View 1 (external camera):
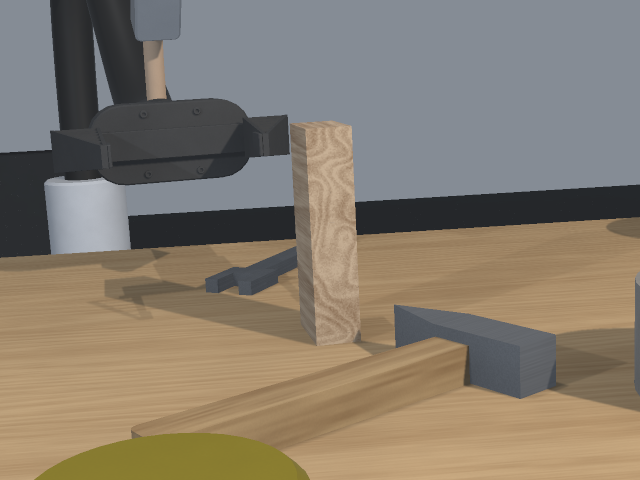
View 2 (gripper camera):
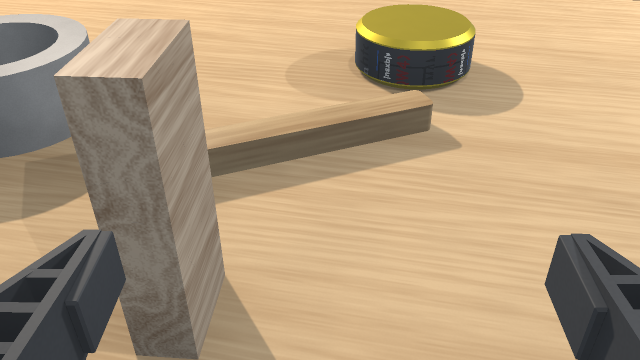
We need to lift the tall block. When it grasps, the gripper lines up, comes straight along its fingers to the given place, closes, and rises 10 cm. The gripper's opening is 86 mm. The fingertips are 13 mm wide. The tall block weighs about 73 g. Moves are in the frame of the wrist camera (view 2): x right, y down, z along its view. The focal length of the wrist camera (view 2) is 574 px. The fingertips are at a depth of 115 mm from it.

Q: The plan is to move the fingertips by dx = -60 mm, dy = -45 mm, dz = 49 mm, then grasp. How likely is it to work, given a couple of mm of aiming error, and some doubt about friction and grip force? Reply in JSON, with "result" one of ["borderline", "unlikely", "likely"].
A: {"result": "likely"}
